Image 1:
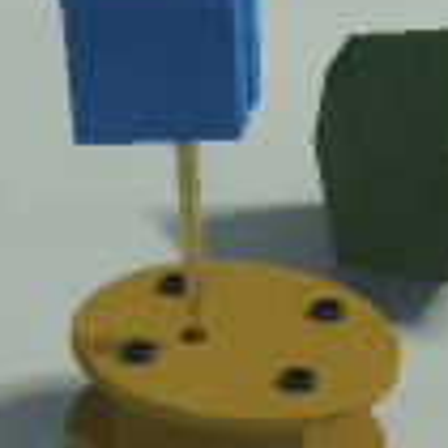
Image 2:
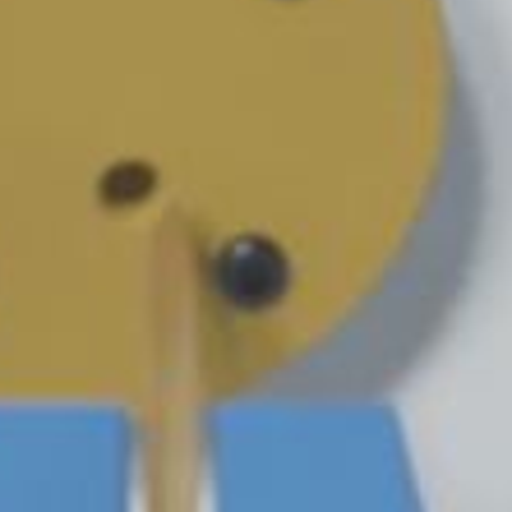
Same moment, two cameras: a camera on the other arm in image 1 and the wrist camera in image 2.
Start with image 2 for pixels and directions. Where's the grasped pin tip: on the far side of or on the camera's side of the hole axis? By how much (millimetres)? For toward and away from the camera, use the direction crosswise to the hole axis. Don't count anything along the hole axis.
Camera's side, 0.3 mm
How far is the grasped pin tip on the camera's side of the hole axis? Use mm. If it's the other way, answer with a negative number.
0.3
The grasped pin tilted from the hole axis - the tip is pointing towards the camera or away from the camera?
Towards
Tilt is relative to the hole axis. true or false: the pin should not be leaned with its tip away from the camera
false
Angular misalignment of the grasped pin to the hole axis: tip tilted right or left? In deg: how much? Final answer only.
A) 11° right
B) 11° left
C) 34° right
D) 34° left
A
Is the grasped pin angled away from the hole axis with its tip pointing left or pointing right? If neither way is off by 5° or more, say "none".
Right
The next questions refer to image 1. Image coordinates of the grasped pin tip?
(196, 322)
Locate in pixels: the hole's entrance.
(190, 333)
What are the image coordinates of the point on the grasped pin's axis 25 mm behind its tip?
(186, 149)
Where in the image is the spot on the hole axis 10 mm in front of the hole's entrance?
(195, 271)
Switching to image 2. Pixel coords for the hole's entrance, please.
(131, 193)
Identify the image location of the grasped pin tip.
(172, 201)
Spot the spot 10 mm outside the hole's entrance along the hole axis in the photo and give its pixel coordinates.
(153, 271)
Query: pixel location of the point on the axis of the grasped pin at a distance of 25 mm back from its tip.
(172, 480)
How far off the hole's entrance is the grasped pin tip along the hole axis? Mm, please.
3.2 mm
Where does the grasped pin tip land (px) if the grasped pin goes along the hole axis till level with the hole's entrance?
(165, 178)
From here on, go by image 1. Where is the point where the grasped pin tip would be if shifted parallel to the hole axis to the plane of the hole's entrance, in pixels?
(194, 342)
